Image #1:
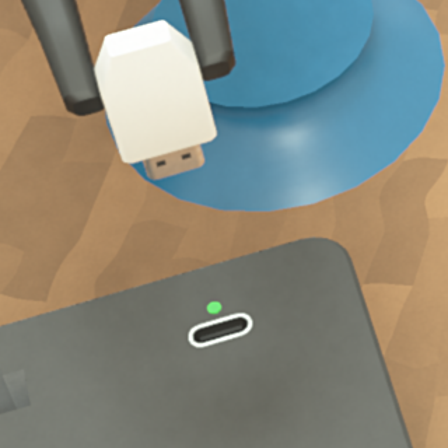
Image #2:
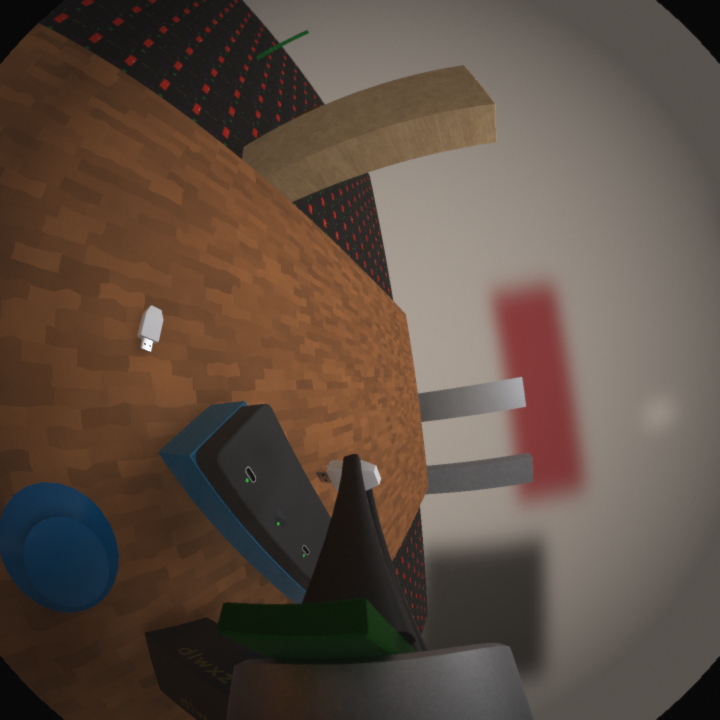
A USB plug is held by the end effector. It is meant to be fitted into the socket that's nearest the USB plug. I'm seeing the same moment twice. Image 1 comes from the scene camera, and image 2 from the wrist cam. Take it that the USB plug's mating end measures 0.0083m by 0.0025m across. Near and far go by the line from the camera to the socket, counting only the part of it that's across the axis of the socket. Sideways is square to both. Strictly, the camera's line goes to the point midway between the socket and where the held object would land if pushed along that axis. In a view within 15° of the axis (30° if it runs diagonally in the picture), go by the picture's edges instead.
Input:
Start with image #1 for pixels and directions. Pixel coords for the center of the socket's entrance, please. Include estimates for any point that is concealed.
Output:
(220, 330)
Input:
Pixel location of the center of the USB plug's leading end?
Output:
(176, 168)
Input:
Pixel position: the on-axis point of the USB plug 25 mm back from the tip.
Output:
(141, 51)
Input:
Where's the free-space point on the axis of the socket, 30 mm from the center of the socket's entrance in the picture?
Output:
(184, 211)
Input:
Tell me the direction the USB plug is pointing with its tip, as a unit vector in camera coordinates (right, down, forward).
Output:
[0.05, 0.67, 0.74]
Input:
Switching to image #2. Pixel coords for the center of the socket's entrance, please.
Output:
(250, 474)
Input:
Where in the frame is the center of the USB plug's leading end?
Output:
(318, 475)
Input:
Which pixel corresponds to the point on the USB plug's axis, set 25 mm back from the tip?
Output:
(371, 475)
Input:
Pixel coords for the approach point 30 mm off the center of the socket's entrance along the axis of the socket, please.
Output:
(297, 477)
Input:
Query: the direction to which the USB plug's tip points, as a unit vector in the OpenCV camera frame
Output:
[-0.92, 0.16, 0.35]
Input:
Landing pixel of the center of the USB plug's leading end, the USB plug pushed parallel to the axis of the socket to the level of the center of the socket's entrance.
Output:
(251, 472)
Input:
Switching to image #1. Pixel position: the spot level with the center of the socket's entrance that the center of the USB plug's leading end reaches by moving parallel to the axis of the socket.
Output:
(226, 335)
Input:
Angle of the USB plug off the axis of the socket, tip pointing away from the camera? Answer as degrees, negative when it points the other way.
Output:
0
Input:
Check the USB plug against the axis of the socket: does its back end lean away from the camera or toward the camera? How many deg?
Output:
0°
